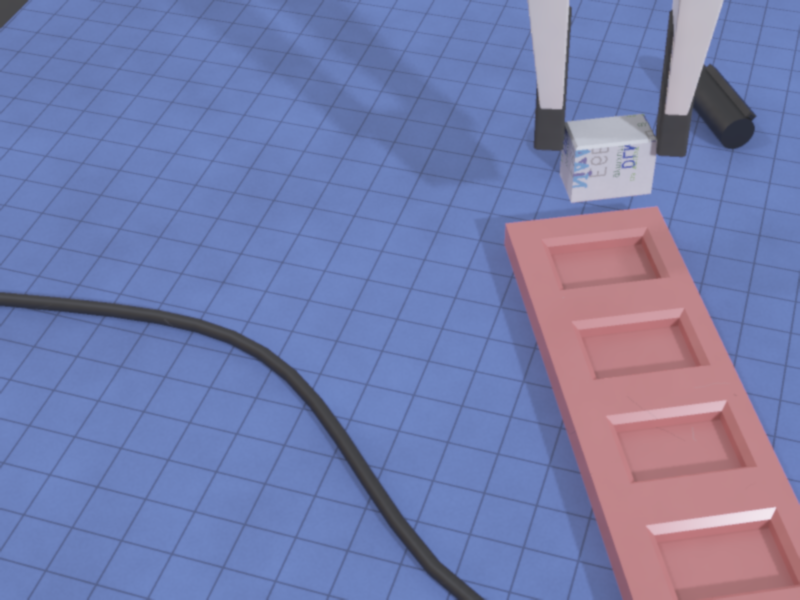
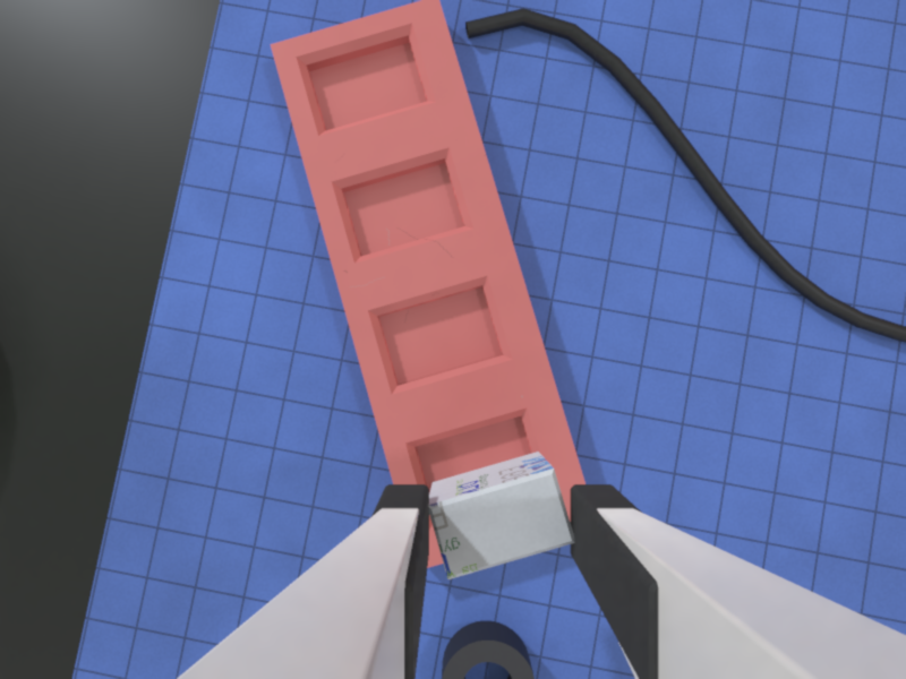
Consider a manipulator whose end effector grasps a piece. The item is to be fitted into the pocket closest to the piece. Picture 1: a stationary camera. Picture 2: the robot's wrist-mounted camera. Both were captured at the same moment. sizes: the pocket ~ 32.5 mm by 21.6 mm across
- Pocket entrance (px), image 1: [604, 257]
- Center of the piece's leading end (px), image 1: [604, 185]
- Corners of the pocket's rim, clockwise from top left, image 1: [548, 242], [643, 231], [662, 273], [564, 285]
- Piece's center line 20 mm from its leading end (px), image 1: [610, 133]
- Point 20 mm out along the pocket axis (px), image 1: [610, 210]
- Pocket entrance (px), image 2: [478, 468]
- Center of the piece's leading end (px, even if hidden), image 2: [494, 496]
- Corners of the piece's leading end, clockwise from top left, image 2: [436, 483], [535, 455], [551, 509], [452, 538]
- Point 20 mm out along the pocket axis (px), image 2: [481, 484]
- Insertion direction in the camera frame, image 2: [0.02, 0.06, 1.00]
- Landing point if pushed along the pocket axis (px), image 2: [487, 471]
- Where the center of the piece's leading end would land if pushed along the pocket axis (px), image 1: [596, 255]

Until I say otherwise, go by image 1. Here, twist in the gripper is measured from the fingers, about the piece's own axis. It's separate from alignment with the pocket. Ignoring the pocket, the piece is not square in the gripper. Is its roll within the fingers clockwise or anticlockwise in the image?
Anticlockwise

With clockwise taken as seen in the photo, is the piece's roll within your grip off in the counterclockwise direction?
Yes

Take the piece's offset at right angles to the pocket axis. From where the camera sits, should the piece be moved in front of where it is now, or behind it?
in front

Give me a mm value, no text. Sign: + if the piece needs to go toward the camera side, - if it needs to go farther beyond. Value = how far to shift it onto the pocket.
0.6

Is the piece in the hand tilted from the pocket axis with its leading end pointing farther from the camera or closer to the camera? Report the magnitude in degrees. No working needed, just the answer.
0°

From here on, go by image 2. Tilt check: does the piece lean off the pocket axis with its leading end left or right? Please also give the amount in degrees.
0°
